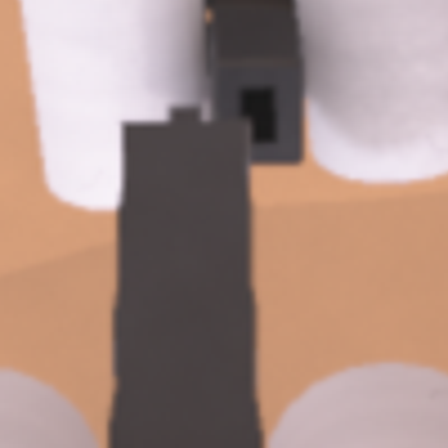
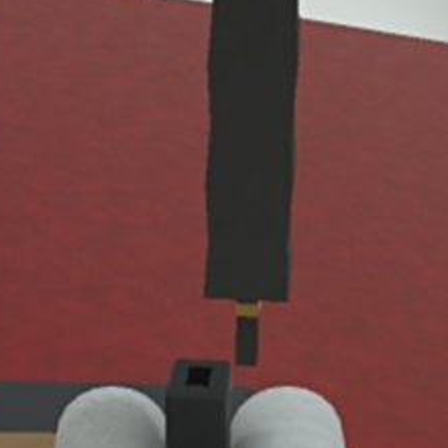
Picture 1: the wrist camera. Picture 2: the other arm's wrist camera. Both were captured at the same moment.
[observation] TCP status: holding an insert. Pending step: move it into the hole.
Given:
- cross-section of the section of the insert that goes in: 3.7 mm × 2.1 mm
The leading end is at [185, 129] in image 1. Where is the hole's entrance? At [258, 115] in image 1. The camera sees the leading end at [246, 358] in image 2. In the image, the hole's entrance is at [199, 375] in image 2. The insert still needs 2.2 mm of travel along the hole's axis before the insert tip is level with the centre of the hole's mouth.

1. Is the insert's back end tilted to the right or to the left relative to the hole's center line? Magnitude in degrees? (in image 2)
1 degree right

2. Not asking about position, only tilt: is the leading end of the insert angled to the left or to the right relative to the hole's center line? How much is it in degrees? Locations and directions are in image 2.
1 degree left

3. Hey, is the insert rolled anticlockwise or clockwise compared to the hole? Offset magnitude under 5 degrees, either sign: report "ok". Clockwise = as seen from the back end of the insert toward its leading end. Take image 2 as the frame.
ok

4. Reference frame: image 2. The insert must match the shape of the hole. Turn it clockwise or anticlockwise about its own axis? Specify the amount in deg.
0 degrees

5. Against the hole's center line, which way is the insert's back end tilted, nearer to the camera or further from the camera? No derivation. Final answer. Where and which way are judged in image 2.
further

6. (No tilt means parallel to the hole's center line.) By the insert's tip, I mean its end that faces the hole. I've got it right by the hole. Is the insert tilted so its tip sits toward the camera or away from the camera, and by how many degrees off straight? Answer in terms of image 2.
Tip toward the camera, 5°

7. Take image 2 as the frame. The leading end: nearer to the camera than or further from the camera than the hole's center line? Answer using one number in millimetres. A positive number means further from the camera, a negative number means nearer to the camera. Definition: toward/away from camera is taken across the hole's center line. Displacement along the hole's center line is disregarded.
-0.5

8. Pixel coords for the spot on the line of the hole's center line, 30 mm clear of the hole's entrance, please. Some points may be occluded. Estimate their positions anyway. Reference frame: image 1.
[275, 339]

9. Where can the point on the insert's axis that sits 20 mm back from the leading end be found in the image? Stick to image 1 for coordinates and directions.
[185, 298]

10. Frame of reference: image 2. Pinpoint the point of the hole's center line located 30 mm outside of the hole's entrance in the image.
[198, 80]

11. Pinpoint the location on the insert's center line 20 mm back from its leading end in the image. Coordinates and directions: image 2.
[252, 159]

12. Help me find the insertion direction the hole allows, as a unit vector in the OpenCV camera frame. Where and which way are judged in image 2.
[0.00, 0.93, 0.37]

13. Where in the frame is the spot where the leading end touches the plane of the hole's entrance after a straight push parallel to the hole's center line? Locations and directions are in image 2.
[246, 378]

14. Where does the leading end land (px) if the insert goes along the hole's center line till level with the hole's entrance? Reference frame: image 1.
[185, 115]
